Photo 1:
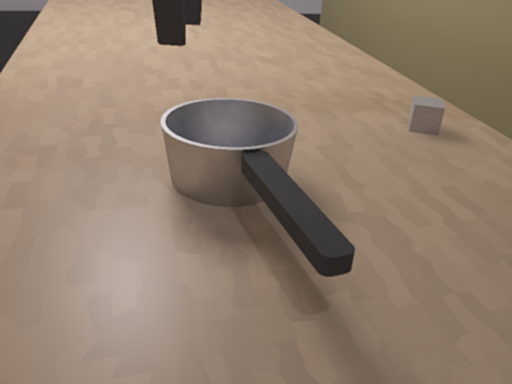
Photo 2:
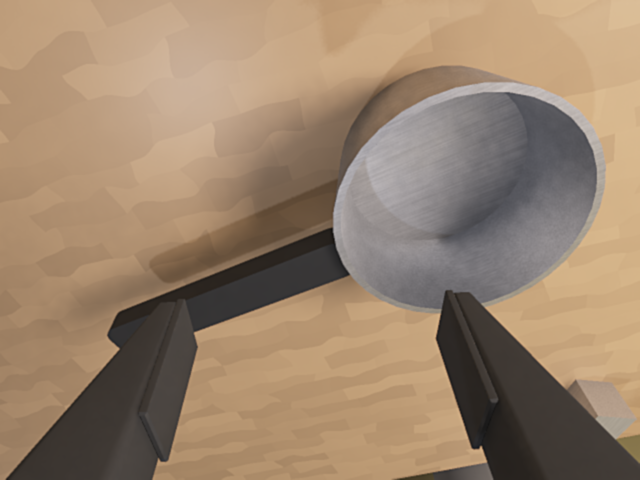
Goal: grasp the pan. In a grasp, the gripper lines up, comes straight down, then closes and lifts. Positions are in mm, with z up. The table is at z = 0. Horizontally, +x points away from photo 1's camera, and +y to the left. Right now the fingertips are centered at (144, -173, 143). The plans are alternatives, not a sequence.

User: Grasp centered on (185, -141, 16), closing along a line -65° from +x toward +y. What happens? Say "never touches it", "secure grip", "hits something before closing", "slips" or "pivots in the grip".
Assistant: secure grip

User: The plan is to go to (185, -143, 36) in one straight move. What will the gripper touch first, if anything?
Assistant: The pan

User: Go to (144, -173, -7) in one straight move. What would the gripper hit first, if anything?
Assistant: The pan
